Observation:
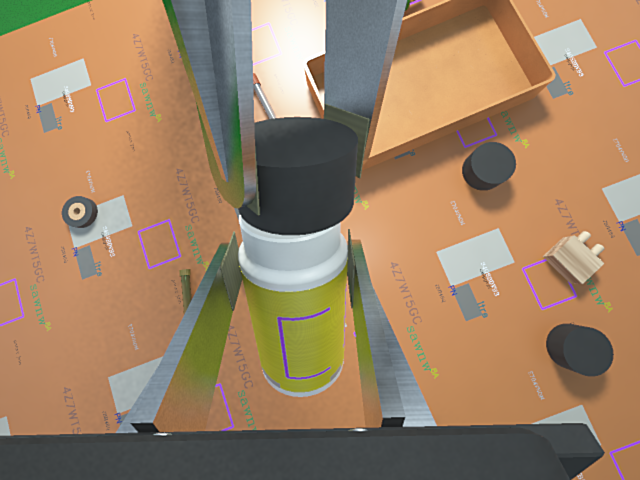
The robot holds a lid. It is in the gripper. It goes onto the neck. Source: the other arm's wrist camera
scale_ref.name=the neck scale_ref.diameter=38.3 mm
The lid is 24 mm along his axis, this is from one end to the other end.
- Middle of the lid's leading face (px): (296,200)
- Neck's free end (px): (290,211)
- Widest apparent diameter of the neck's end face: 98 px
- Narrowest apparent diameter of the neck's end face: 49 px
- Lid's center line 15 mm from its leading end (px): (293,163)
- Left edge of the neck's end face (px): (241,214)
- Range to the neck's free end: 12.0 cm
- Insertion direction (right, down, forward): [0.02, 0.82, 0.57]
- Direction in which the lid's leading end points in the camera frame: [0.01, 0.78, 0.63]
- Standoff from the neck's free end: 4 mm
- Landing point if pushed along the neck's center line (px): (297,211)

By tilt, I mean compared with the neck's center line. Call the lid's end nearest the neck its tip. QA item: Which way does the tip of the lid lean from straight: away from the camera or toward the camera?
The tip leans 4° away from the camera.

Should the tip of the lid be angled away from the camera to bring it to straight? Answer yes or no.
no
